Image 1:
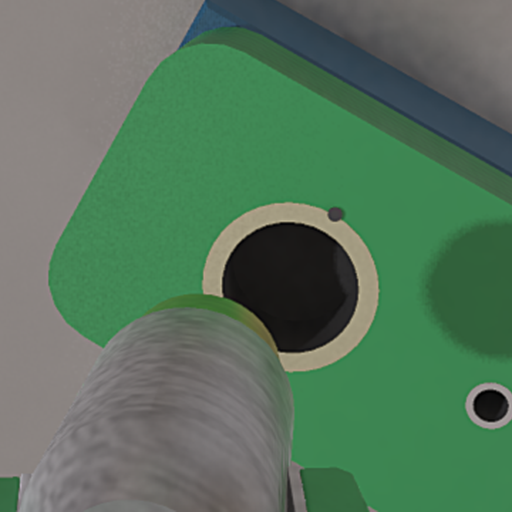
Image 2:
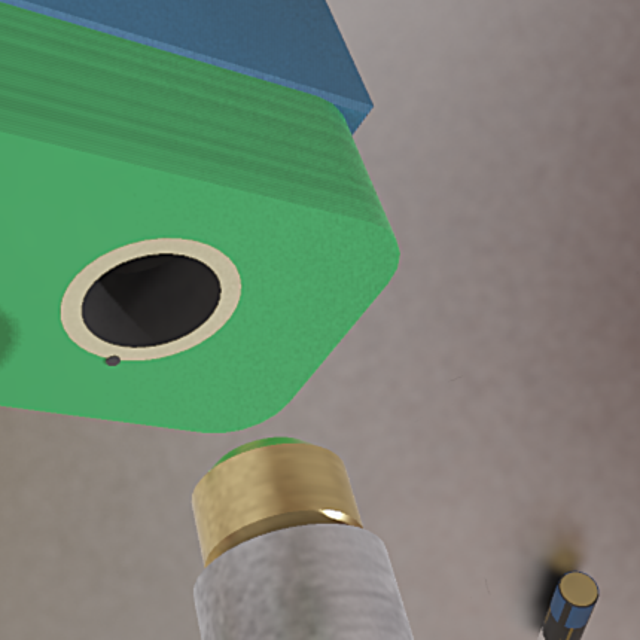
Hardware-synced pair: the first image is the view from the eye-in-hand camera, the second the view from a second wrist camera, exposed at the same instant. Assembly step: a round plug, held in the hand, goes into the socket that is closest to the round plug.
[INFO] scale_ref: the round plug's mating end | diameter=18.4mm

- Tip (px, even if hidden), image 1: (202, 363)
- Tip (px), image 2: (264, 467)
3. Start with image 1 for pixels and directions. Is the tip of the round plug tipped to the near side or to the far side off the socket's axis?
Far side
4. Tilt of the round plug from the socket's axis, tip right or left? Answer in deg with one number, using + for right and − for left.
-1.2
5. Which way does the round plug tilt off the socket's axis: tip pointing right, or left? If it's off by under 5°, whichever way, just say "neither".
neither
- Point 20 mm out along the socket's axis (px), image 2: (181, 425)
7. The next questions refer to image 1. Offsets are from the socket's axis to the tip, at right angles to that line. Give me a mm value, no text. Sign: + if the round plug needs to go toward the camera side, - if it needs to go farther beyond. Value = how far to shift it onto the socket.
2.7
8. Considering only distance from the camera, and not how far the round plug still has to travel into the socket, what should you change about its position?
Move it closer to the camera
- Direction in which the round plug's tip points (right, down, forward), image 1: [0.14, -0.15, 0.98]
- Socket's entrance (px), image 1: (289, 288)
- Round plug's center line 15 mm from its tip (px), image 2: (292, 584)
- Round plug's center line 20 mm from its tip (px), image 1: (182, 431)
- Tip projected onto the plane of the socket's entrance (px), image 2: (213, 288)
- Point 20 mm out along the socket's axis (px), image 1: (279, 337)
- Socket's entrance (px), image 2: (151, 302)
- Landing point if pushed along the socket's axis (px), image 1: (229, 289)
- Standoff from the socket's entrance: 28.5 mm
